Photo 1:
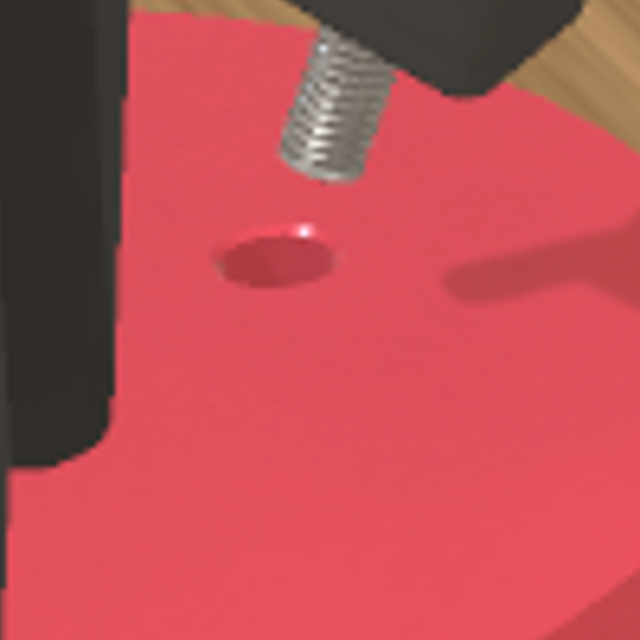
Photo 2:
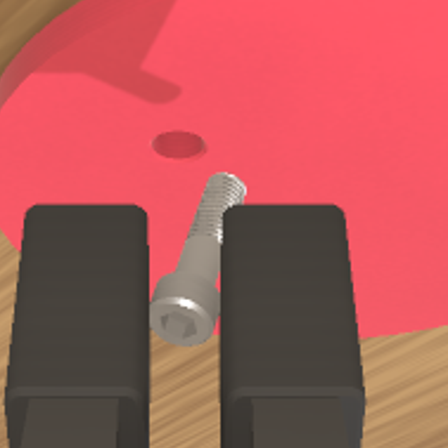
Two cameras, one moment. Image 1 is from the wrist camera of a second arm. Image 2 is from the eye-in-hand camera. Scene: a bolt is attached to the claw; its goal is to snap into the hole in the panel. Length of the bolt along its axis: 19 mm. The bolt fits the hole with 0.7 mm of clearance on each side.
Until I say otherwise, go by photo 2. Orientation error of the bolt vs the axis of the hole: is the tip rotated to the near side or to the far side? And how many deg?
16° to the far side

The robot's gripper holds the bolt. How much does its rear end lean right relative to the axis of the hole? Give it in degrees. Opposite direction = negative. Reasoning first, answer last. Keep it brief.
Tip at [226, 187]
10 mm back along its center line: [201, 258]
If it were straight, that would be at [227, 278]
The difference has a component of 26.0 px left
At about 10.83 px/mm, that's 26.0 / 10.83 = 2.4 mm
Its rear end leans asin(2.4 / 10) = 14° that way, so its tip points right
Answer: -14

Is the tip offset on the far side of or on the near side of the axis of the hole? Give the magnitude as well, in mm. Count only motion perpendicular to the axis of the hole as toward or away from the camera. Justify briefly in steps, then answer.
Photo 2: tip at [226, 187], hole at [178, 147]
Photo 1: tip at [318, 163], hole at [277, 255]
Let g be the gap along the axis, d the offset away from photo 2's camera, and s the offset to the right in photo 2
s ≈ 4.8 mm
In photo 2 it looks 3.7 mm out along the axis: 0.84 g + 0.54 d - 0.01 s = 3.7
In photo 1 it looks 2.1 mm across the axis (right is positive): -0.85 d - 0.53 s = 2.1
Solving: g = 8.0 mm, d = -5.5 mm
Answer: 5.5 mm to the near side
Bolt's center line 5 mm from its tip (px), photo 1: [353, 62]
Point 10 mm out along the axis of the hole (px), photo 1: [263, 55]
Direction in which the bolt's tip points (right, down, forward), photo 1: [-0.31, 0.90, 0.30]
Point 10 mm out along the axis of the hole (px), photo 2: [177, 233]
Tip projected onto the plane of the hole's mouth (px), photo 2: [225, 117]
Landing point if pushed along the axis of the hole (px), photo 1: [329, 326]

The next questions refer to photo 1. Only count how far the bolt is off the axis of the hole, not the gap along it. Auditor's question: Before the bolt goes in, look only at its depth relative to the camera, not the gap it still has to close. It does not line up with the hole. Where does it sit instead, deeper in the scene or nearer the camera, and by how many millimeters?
Nearer the camera, 6.9 mm

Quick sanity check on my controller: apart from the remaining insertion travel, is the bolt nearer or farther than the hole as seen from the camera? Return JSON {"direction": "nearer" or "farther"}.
{"direction": "nearer"}

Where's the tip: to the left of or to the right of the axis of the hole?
Right
